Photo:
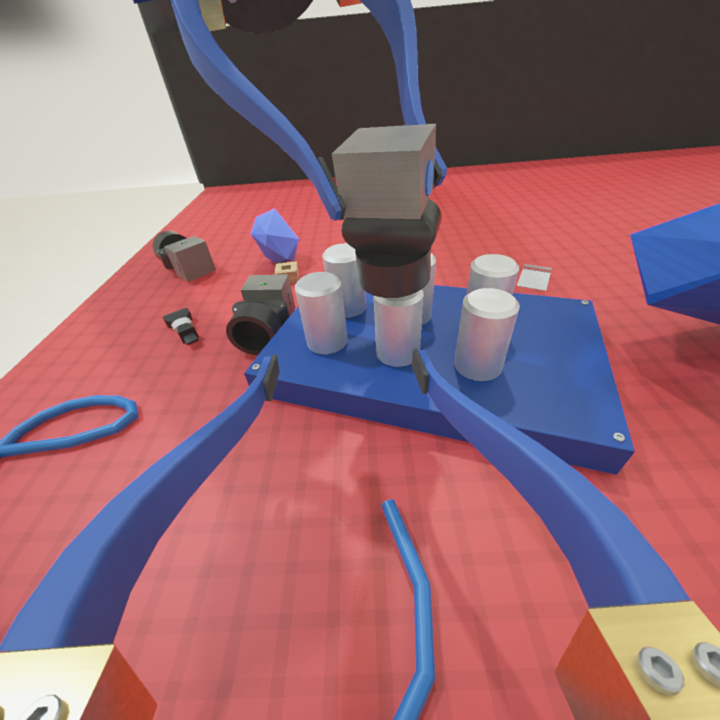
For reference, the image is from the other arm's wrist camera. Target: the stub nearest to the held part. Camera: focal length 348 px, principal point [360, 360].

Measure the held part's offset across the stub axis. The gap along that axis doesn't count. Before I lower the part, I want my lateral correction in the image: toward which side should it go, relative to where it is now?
The right.

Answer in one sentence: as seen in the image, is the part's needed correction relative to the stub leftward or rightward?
Its needed correction is rightward.

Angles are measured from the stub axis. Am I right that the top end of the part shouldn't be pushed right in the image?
No

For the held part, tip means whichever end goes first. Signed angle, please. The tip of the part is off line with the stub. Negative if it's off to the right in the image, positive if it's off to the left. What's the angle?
-3°

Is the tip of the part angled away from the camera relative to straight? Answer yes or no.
yes

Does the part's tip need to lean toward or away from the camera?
It needs to lean toward the camera.

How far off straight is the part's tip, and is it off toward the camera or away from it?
5°, away from the camera

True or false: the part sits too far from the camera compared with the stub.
False

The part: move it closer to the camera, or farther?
Farther
